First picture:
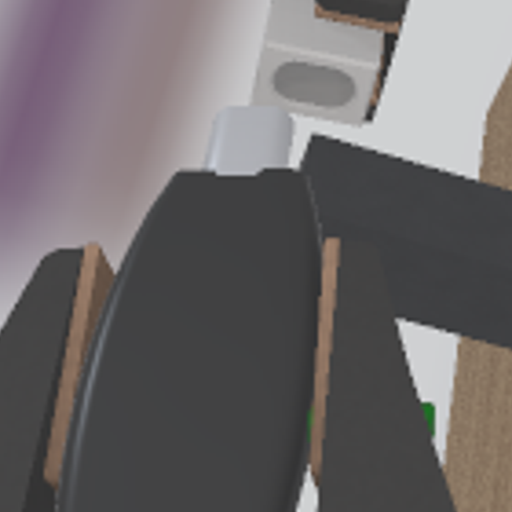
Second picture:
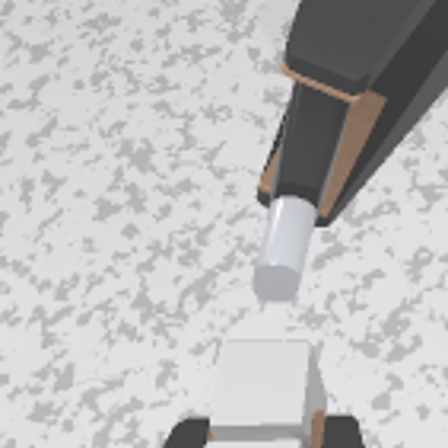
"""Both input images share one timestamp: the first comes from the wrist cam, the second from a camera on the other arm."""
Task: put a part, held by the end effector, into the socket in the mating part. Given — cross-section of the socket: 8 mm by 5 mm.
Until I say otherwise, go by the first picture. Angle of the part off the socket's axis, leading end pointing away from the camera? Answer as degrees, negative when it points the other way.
-5.5
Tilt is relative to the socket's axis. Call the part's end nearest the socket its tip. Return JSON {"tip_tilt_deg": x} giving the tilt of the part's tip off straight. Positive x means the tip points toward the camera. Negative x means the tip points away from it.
{"tip_tilt_deg": 5.5}
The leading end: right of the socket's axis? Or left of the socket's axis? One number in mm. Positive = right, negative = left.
-4.9
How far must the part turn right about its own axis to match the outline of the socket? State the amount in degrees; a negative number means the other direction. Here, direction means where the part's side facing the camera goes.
16.9
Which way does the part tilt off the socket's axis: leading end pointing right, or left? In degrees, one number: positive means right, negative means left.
0.1
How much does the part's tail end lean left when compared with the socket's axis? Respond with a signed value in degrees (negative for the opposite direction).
0.1
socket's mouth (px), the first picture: (313, 87)
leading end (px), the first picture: (254, 121)
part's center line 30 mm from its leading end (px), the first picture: (197, 405)
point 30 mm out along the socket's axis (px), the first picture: (275, 328)
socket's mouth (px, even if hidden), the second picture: (277, 368)
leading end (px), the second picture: (275, 283)
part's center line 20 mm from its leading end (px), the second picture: (314, 125)
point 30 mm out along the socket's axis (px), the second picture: (307, 129)
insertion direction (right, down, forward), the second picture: [0.02, 0.76, -0.65]
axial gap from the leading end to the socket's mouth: 6.5 mm
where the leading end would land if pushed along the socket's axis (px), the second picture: (268, 342)
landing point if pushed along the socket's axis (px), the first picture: (263, 77)
